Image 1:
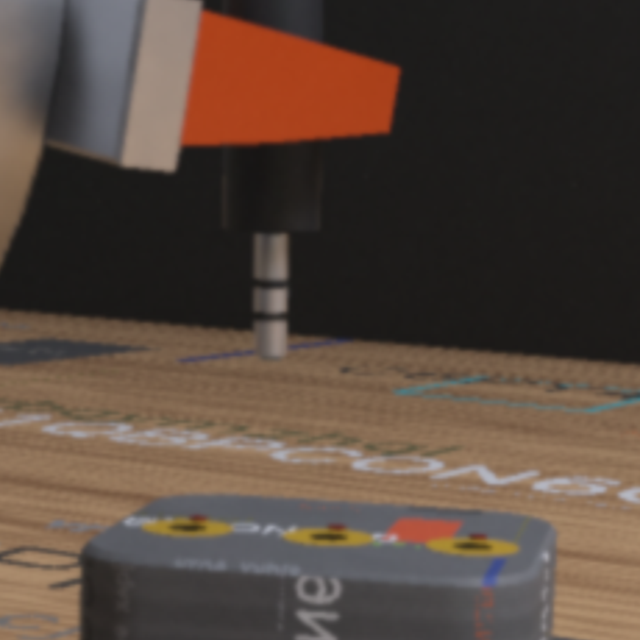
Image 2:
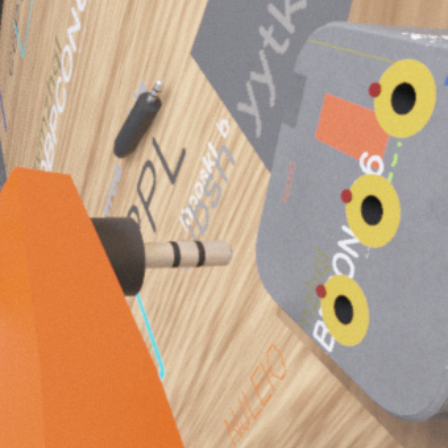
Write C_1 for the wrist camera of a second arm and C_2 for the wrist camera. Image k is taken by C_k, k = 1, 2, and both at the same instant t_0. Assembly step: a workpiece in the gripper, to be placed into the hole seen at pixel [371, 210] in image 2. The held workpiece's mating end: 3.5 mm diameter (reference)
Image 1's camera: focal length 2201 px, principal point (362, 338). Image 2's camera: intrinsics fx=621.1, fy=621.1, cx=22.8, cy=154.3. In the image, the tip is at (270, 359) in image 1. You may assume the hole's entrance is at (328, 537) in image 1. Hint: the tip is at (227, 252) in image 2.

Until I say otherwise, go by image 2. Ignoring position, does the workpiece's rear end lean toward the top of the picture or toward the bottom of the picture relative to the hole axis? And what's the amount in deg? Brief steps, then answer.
Tip at (227, 252)
10 mm back along its center line: (158, 255)
If it were straight, that would be at (158, 252)
The difference has a component of 2.1 px toward the bottom of the picture
At about 7.63 px/mm, that's 2.1 / 7.63 = 0.3 mm
Its rear end leans asin(0.3 / 10) = 2° that way, so its tip points toward the top of the picture
Answer: 2° down
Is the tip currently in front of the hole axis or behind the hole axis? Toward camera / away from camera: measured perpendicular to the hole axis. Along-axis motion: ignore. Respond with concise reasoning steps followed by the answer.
Image 2: tip at (227, 252), hole at (371, 210)
Image 1: tip at (270, 359), hole at (328, 537)
Let g be the gap along the axis, d the offset away from image 2's camera, and s the offset downward in image 2
s ≈ 5.8 mm
In image 2 it looks 17.2 mm out along the axis: 0.77 g + 0.64 d - 0.03 s = 17.2
In image 1 it looks 18.8 mm out along the axis: 0.98 g + 0.17 d - 0.05 s = 18.8
Solving: g = 18.7 mm, d = 4.7 mm
Answer: Behind
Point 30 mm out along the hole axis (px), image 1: (338, 255)
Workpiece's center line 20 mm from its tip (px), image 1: (272, 172)
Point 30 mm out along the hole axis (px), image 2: (161, 207)
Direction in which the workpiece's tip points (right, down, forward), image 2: [0.98, 0.00, 0.20]
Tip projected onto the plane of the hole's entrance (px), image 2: (348, 252)
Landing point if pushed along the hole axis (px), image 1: (264, 529)
